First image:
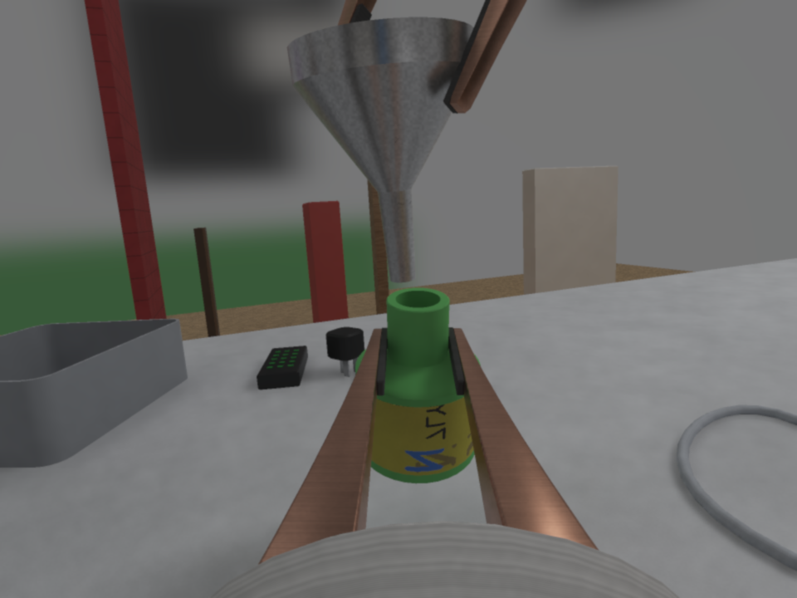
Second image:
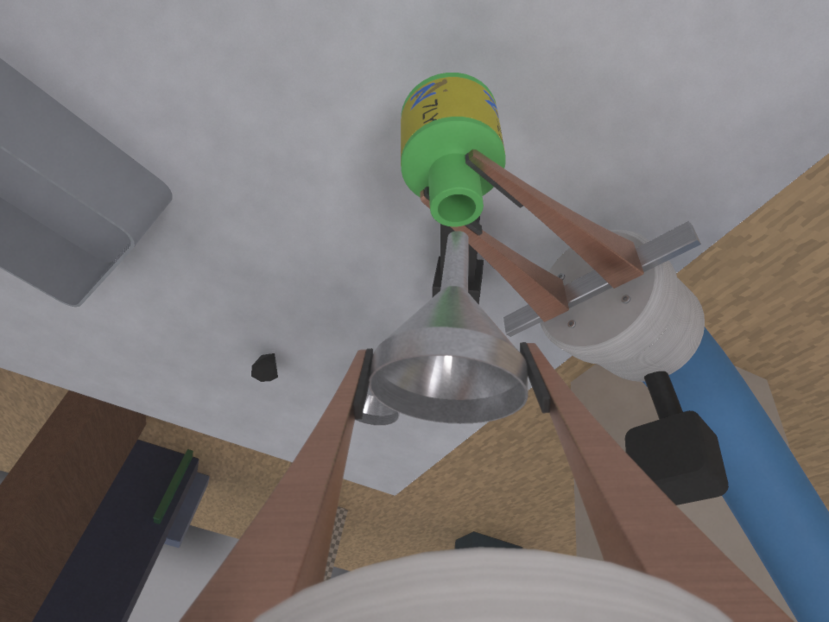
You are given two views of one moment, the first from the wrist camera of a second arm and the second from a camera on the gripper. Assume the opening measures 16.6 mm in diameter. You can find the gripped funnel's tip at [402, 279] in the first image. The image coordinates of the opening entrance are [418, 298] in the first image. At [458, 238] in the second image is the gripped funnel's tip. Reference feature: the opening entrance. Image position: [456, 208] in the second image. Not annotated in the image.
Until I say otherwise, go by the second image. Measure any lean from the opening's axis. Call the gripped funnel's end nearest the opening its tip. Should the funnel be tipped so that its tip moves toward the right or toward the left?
Its tip should move toward the left.

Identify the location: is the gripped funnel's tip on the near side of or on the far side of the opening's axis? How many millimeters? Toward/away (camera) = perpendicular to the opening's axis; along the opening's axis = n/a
Far side, 7.9 mm

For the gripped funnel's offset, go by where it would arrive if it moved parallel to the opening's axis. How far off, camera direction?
7.9 mm too far from the camera.

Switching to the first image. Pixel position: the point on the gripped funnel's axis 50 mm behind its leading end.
[388, 127]

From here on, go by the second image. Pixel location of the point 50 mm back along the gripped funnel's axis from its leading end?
[451, 335]

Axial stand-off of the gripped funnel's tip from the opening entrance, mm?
9.9 mm

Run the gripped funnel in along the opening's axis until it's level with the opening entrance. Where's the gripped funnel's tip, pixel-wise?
[456, 221]

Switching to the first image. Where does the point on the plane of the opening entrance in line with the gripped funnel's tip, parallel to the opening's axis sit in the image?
[403, 305]
